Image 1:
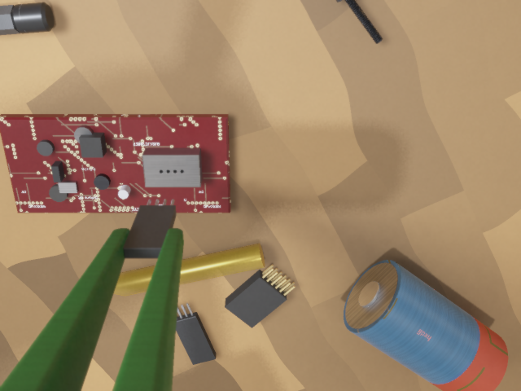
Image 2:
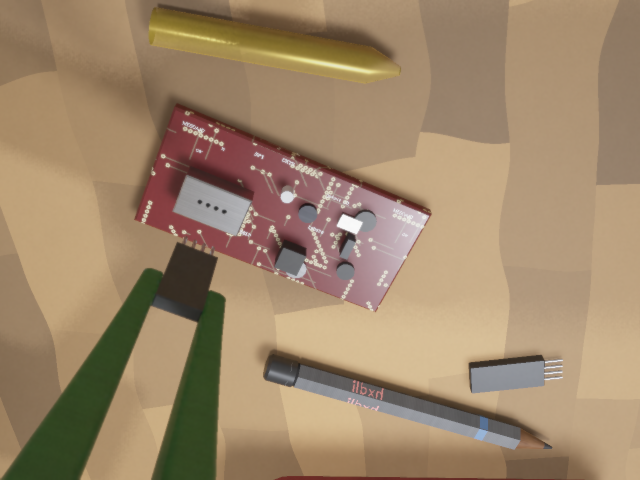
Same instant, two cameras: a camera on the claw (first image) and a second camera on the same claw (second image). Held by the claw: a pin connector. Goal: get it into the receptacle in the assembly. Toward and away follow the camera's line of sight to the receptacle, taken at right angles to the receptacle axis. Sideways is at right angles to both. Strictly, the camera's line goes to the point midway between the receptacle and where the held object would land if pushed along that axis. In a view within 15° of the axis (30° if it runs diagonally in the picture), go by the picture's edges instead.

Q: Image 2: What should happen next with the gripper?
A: It's lined up and straight, so slide it straight in.
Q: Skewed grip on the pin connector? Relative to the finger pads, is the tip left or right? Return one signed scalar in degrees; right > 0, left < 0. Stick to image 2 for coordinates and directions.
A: 0
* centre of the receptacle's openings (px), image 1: (171, 171)
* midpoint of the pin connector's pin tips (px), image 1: (161, 200)
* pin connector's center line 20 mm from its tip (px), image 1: (151, 231)
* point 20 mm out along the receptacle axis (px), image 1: (163, 196)
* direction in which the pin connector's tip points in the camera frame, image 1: [0.00, -0.45, 0.89]
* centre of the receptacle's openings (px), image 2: (212, 207)
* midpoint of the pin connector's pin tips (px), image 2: (199, 242)
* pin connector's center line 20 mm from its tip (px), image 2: (186, 281)
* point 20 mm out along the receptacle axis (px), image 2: (201, 237)
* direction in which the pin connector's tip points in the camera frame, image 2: [0.01, -0.45, 0.89]
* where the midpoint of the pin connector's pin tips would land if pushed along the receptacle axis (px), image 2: (211, 207)
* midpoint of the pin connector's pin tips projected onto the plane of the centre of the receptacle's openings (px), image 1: (171, 171)
